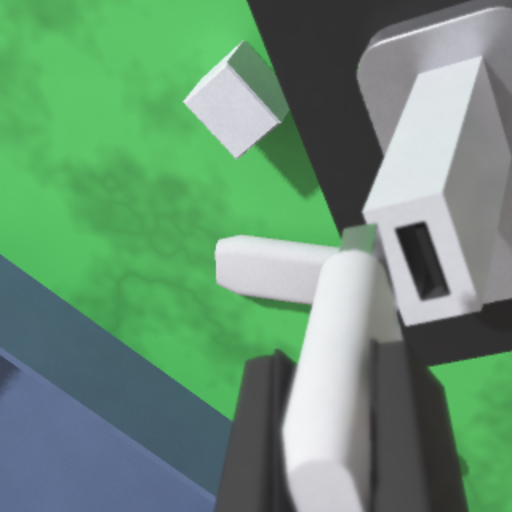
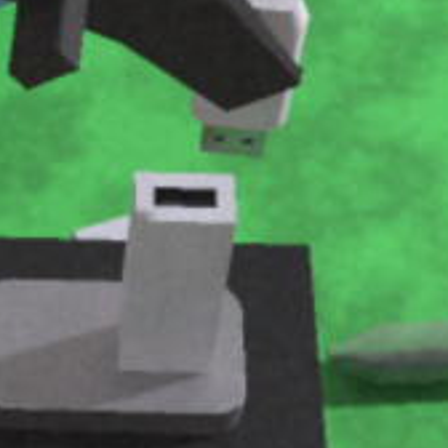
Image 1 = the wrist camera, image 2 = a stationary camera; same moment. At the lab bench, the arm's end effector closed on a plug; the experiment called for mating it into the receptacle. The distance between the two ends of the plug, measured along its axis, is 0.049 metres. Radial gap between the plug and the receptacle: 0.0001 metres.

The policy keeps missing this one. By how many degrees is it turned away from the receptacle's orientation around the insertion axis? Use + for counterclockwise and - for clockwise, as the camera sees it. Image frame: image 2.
-5.7°
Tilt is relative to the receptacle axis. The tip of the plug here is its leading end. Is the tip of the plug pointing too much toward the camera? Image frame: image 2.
No
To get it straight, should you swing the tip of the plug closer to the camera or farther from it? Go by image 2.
closer
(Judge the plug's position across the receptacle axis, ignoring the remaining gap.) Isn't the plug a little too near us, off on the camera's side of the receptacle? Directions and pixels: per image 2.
No
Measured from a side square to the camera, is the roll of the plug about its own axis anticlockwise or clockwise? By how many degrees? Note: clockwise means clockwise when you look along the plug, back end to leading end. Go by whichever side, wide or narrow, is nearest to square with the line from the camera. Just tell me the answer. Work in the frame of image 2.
Anticlockwise, 5.9°
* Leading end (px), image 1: (371, 266)
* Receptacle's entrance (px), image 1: (423, 262)
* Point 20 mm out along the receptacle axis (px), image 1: (400, 339)
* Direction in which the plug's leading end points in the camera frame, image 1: [0.09, -0.58, 0.81]
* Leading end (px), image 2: (230, 145)
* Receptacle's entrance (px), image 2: (185, 197)
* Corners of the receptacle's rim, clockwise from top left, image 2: (153, 186), (216, 188), (218, 208), (153, 206)
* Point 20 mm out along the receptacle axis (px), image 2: (195, 133)
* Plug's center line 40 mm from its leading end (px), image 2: (254, 25)
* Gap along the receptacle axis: 13.1 mm
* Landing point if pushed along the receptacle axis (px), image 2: (223, 187)
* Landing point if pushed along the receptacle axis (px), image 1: (388, 219)
